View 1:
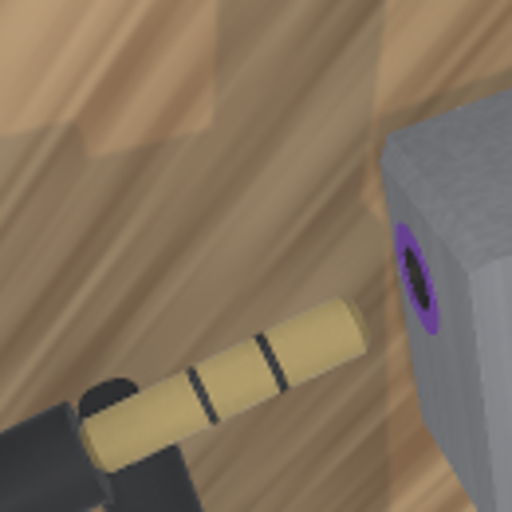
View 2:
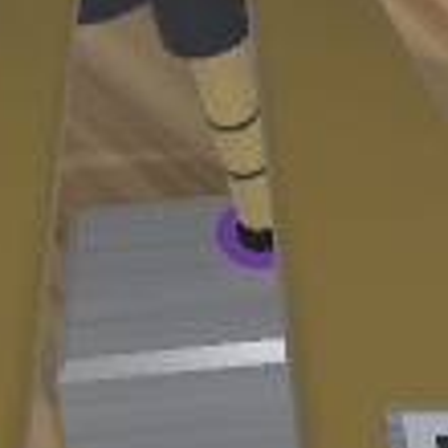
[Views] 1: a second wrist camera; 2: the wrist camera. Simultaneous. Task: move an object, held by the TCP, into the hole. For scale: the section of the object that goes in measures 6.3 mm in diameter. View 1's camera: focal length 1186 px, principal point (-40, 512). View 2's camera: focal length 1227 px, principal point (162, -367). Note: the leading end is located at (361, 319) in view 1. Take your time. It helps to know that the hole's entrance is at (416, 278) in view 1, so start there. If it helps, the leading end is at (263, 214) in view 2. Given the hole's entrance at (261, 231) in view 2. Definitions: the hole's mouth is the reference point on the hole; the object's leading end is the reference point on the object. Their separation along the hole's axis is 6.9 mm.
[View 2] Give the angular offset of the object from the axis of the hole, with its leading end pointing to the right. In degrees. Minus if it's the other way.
+7
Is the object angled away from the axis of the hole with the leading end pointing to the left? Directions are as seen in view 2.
No
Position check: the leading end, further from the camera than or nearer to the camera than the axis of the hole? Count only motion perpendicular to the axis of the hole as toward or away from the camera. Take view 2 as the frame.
Nearer
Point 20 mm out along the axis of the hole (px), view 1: (224, 345)
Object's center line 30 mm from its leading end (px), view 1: (89, 450)
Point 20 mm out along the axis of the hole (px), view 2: (246, 105)
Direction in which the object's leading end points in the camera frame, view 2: [0.25, 0.90, 0.35]
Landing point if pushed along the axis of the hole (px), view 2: (269, 257)
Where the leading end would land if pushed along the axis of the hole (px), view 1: (431, 295)
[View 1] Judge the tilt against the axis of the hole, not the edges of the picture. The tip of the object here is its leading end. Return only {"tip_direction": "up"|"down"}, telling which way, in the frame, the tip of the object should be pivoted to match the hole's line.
{"tip_direction": "down"}
